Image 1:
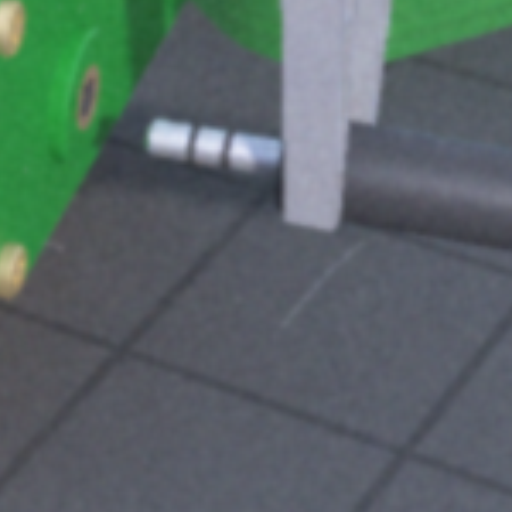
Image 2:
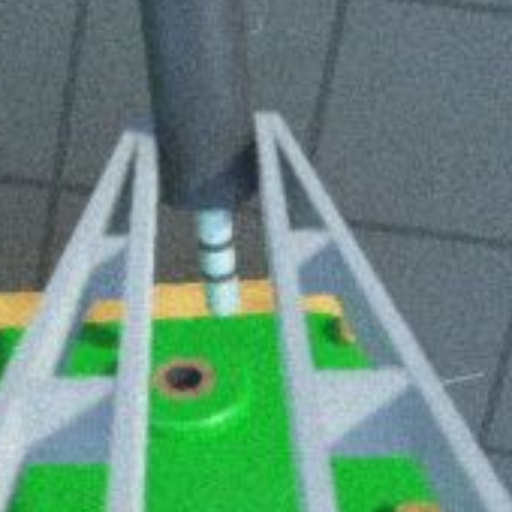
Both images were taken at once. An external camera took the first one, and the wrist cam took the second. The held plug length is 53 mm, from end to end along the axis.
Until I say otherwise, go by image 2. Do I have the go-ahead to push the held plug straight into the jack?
No. Swing the held plug's rear end 3° right, pivoting on its leading end. Shift the held plug 4.4 mm left. Then push it straight in.
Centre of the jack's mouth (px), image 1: (88, 97)
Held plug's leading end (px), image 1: (148, 136)
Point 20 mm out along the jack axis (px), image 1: (279, 134)
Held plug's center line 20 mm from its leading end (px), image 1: (346, 170)
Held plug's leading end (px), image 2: (223, 310)
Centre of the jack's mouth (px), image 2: (183, 378)
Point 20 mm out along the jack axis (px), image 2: (175, 207)
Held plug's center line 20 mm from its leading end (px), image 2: (204, 132)
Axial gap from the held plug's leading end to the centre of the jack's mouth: 7.8 mm
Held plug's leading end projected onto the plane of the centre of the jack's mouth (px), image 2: (225, 375)
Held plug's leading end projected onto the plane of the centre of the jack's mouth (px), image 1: (73, 121)

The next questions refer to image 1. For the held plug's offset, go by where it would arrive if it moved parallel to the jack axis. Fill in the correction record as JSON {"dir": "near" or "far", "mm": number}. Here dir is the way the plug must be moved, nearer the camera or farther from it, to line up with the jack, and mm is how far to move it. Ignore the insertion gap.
{"dir": "far", "mm": 3.6}

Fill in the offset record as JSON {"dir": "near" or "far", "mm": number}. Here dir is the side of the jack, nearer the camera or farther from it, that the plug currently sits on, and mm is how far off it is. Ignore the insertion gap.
{"dir": "near", "mm": 3.6}
